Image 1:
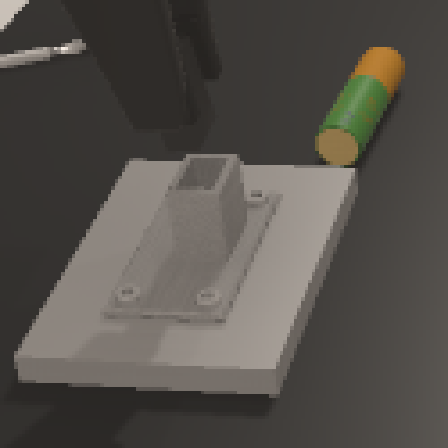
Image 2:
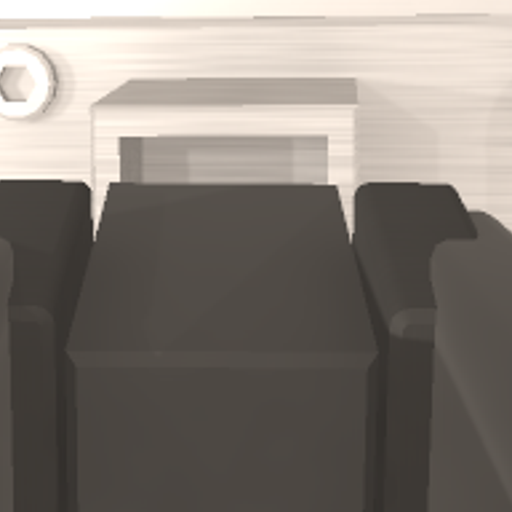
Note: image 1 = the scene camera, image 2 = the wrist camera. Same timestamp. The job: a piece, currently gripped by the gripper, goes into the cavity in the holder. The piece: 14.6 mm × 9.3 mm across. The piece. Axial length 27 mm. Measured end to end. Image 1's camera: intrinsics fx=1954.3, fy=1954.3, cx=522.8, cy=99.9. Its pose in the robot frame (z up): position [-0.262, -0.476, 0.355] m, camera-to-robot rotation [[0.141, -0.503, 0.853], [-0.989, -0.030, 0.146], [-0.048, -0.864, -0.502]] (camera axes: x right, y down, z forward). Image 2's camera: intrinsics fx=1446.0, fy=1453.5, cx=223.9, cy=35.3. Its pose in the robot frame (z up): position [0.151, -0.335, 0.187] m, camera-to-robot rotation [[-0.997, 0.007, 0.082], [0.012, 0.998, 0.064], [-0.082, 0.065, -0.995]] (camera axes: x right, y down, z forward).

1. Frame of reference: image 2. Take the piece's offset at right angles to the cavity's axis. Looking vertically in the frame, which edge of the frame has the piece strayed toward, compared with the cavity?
The bottom edge
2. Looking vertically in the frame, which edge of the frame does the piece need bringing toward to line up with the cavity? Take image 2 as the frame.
The top edge
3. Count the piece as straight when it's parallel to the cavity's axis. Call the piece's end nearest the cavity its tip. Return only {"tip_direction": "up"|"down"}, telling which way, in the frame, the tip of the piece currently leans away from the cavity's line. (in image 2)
{"tip_direction": "up"}
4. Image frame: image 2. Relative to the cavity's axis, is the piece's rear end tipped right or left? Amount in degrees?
4.6° right
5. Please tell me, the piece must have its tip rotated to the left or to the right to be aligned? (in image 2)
To the right.
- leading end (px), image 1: [192, 135]
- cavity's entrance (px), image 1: [202, 172]
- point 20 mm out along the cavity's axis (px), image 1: [192, 108]
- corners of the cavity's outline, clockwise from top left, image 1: [192, 157], [228, 158], [212, 189], [175, 187]
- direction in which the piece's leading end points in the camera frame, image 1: [0.19, 0.82, 0.54]
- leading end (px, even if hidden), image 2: [222, 249]
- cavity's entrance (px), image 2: [223, 204]
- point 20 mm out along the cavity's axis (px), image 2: [196, 264]
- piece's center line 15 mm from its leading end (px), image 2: [221, 343]
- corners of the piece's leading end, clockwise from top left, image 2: [118, 188], [327, 190], [324, 309], [119, 308]
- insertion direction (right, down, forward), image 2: [0.08, -0.06, 0.99]
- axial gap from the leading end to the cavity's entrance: 1.2 cm
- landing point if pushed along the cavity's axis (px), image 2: [236, 214]
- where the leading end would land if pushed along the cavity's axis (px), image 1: [198, 174]
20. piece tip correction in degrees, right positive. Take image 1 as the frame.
-9.0
